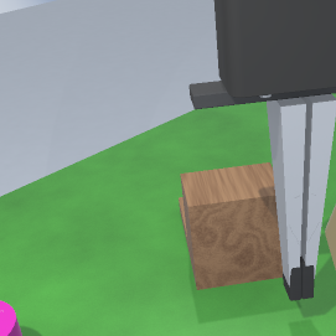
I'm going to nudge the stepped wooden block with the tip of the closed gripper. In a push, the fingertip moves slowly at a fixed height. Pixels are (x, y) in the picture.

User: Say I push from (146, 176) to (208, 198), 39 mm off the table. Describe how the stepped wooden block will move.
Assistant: It slides, and turns counterclockwise by about 10° (seen from above).
